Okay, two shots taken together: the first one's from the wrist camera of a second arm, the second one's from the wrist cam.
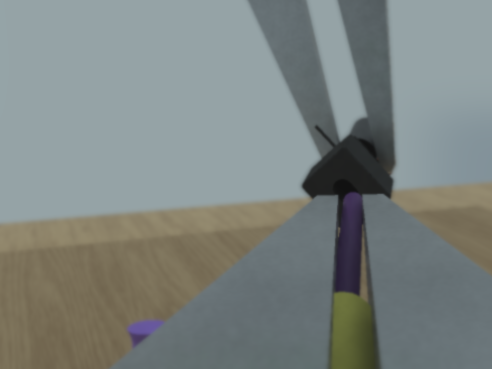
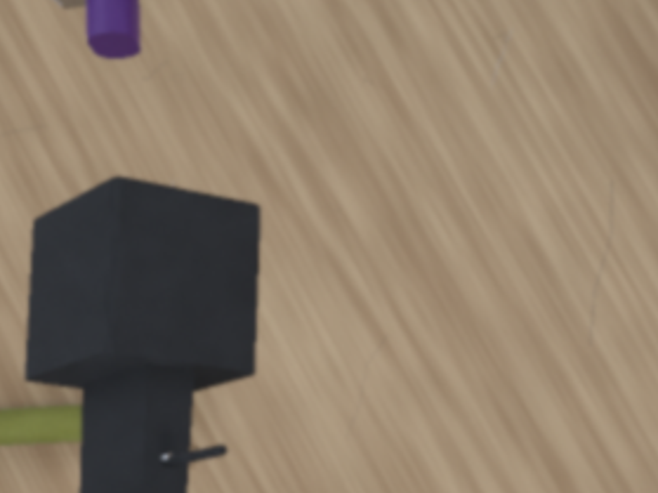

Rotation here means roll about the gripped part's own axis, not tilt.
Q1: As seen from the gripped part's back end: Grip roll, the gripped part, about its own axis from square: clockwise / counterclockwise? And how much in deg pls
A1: Clockwise, 28 degrees
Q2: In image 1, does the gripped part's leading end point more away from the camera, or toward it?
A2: Toward
